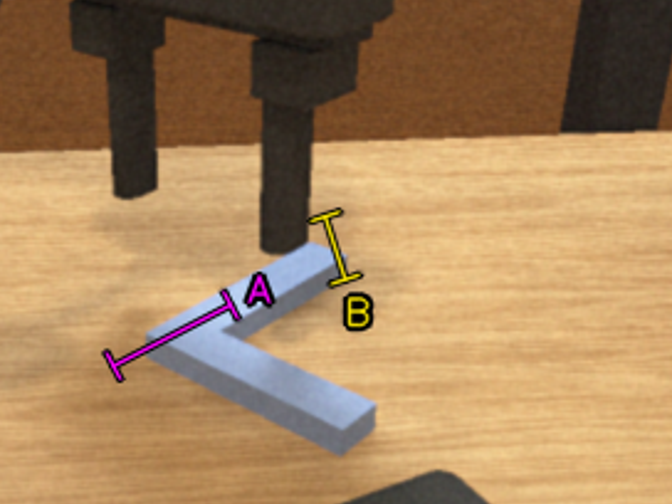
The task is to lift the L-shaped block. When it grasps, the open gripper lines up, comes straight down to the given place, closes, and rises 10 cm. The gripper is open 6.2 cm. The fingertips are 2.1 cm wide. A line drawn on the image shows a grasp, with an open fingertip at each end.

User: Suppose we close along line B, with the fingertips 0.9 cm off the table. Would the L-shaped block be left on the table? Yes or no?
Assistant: Yes
